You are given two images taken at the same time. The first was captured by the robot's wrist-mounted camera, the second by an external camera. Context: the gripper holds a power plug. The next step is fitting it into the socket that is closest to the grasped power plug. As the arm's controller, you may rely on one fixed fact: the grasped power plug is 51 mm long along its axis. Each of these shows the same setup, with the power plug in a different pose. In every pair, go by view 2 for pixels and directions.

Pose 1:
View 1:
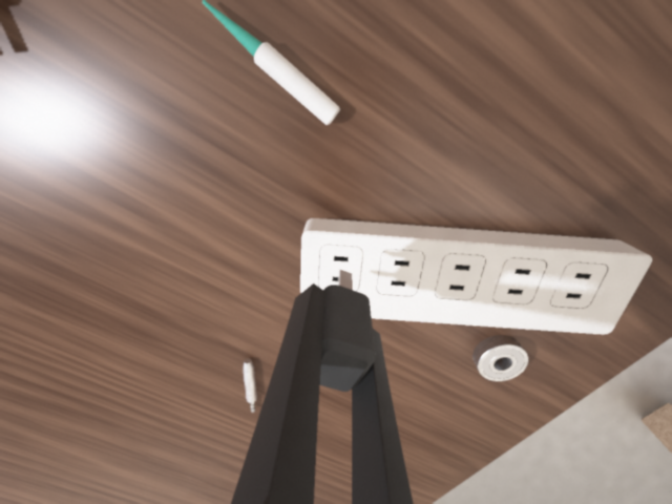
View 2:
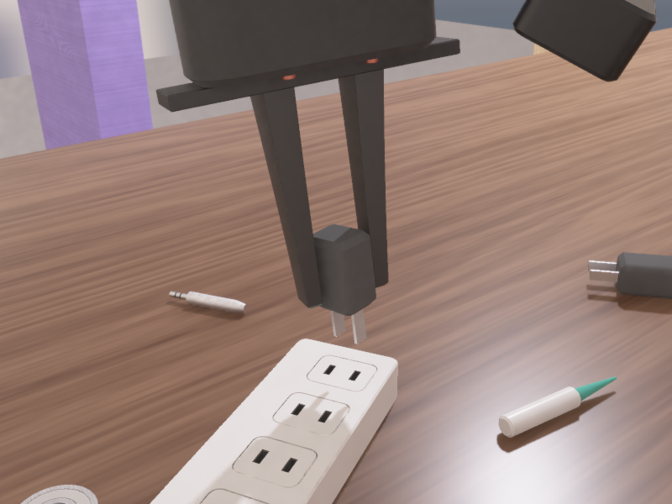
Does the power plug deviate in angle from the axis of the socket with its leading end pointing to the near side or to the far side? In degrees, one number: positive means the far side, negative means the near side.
-2
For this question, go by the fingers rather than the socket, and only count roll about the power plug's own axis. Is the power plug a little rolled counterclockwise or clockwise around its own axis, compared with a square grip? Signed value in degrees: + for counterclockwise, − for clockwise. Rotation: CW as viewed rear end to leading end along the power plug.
22
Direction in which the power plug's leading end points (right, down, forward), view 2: [0.12, 0.91, 0.39]

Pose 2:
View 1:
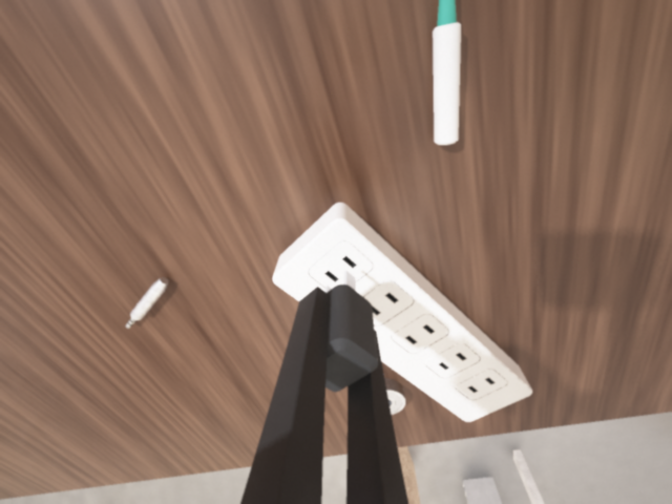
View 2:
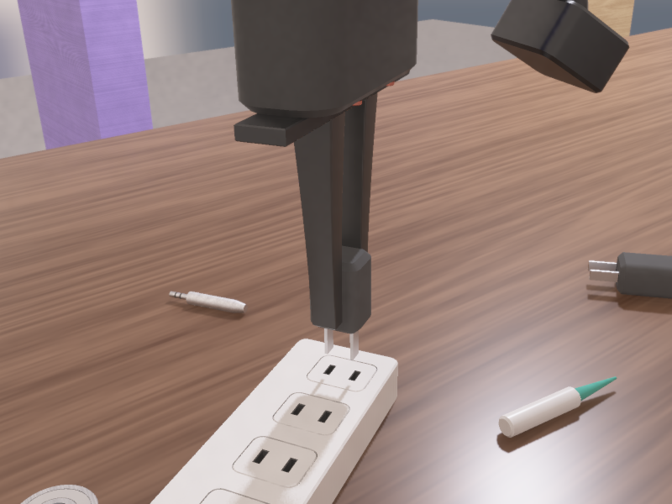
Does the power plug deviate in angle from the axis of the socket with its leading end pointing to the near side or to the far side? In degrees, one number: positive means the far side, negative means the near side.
0
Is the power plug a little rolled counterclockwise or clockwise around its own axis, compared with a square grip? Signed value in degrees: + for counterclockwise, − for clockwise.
0
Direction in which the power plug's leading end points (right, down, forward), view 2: [0.02, 0.91, 0.42]

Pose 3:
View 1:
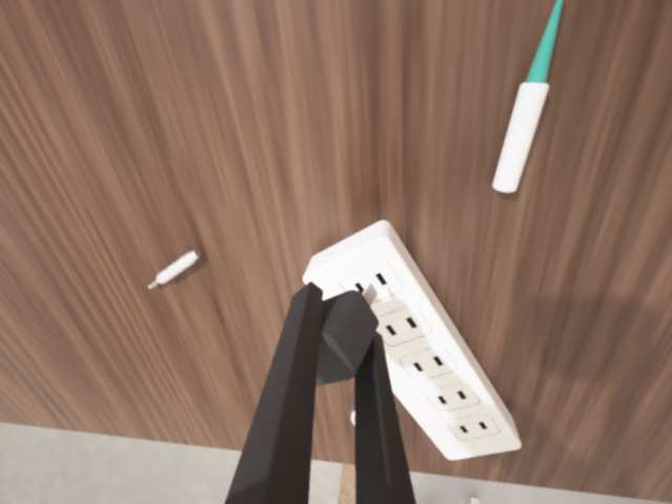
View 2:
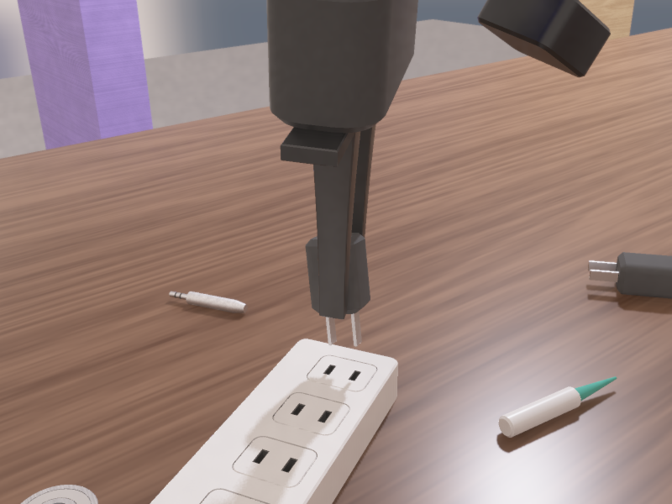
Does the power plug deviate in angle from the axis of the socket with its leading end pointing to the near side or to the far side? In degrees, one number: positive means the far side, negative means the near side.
-14
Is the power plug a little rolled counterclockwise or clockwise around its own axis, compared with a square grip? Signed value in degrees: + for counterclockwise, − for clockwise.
-7
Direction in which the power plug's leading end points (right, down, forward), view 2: [0.10, 0.98, 0.18]
